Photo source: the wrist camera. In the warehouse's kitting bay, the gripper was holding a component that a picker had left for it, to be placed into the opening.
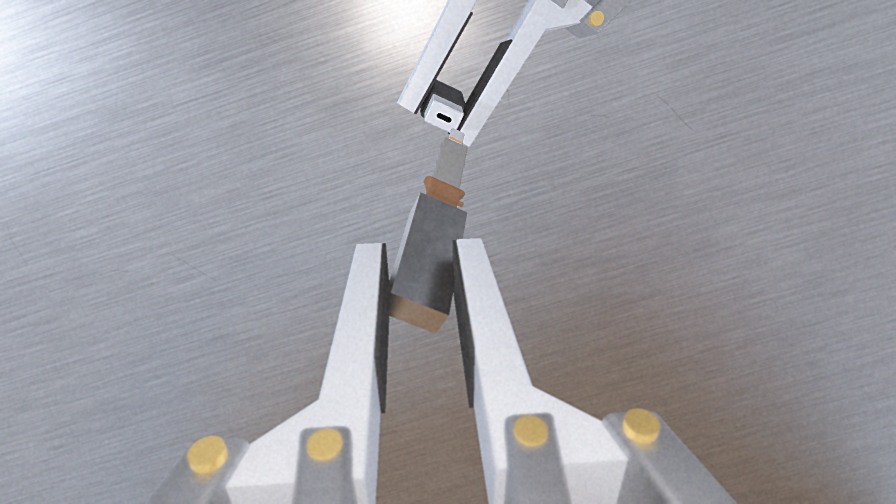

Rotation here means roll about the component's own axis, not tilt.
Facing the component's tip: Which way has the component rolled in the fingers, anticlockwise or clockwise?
anticlockwise

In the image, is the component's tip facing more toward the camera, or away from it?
away

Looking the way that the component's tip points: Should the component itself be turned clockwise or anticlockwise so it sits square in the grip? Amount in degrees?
anticlockwise, 23°
